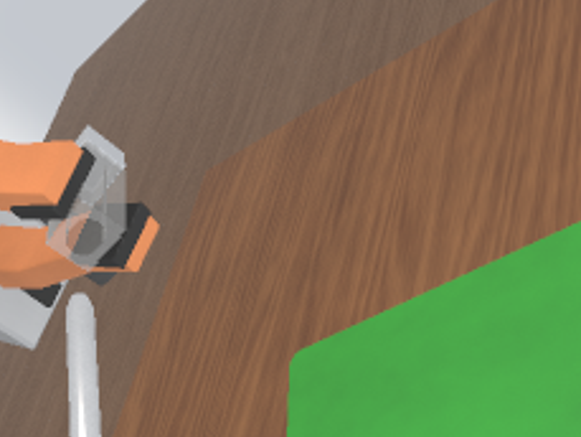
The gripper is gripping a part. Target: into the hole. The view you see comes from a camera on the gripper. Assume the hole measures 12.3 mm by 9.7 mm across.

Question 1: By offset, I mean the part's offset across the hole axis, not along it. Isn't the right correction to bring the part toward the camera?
Yes

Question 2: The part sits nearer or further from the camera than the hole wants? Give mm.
Further, 2 mm.

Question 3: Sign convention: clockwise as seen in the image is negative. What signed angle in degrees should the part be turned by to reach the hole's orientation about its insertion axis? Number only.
-37

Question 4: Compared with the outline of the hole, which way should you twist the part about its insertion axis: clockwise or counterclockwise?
Twist it clockwise.

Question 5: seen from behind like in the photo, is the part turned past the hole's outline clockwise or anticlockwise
anticlockwise

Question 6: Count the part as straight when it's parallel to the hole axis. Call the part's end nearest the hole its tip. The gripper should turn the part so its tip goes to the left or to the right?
So the tip goes to the right.

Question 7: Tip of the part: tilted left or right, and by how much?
Left by 5°

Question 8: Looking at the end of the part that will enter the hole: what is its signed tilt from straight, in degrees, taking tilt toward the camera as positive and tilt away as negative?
21°

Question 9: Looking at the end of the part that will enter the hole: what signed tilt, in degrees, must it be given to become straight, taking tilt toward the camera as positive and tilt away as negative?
-21°
